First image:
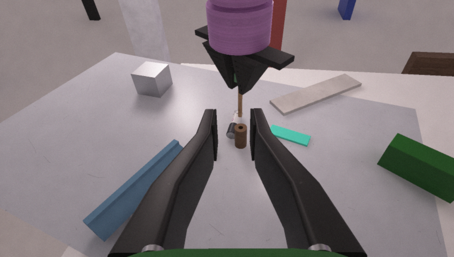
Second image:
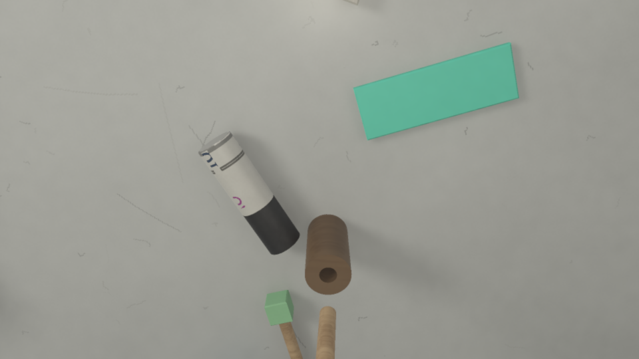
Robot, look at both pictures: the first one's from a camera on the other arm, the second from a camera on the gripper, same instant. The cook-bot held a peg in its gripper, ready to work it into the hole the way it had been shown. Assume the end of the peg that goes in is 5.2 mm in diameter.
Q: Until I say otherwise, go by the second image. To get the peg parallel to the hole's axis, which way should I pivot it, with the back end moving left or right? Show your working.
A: Tip at (327, 313)
20 mm back along its center line: (325, 354)
If it were straight, that would be at (328, 357)
The difference has a component of 2.9 px left
At about 3.58 px/mm, that's 2.9 / 3.58 = 0.8 mm
Its back end leans asin(0.8 / 20) = 2° that way, so its tip points right
So: right
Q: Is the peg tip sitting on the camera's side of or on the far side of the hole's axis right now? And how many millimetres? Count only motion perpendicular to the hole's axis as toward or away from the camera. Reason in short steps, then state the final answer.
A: The second image: tip at (327, 313), hole at (328, 275)
The first image: tip at (239, 116), hole at (240, 127)
Let g be the gap along the axis, d the offset away from the second image's camera, and s the offset to the right in the second image
s ≈ -0.2 mm
In the second image it looks 11.9 mm out along the axis: 0.54 g + 0.84 d = 11.9
In the first image it looks 14.2 mm out along the axis: 0.73 g - 0.52 d - 0.45 s = 14.2
Solving: g = 20.2 mm, d = 1.2 mm
So: far side, 1.2 mm
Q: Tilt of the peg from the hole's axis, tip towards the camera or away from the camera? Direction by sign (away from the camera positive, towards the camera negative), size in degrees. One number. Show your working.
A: If it were straight, the peg would be seen about 37° from end-on
It's seen about 33° from end-on
Its back end leans 37 - 33 = 4° towards the camera, so its tip points away from the camera
So: 4
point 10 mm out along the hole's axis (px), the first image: (240, 121)
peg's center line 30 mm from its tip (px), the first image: (240, 95)
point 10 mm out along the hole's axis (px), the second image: (328, 291)
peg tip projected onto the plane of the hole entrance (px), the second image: (327, 278)
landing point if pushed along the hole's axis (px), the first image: (239, 127)
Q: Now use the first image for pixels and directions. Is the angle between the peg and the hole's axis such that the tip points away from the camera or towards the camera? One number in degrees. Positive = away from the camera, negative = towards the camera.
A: -4
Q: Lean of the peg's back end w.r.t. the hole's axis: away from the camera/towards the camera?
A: away
